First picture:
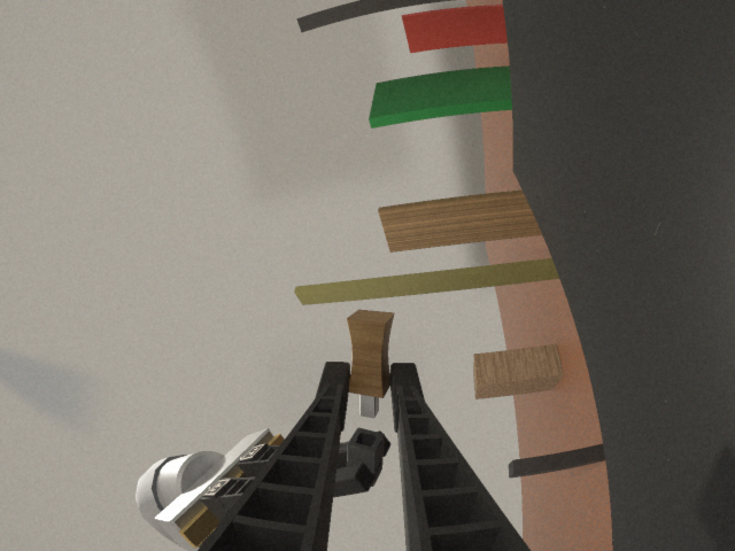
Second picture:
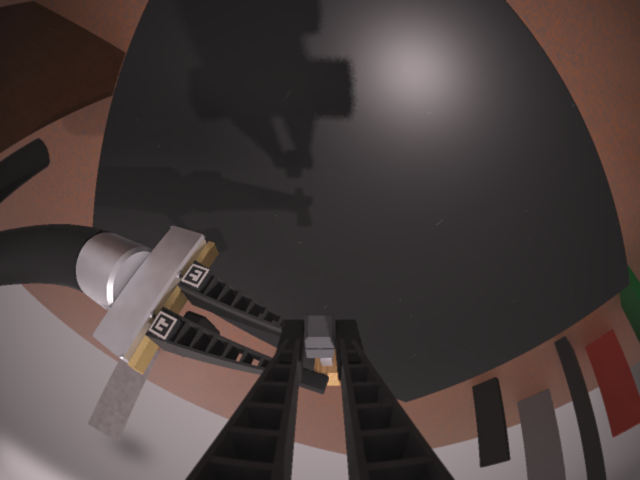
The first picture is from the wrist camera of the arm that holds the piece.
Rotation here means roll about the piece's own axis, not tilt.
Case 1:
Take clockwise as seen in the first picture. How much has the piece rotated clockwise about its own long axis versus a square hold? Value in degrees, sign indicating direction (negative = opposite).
17
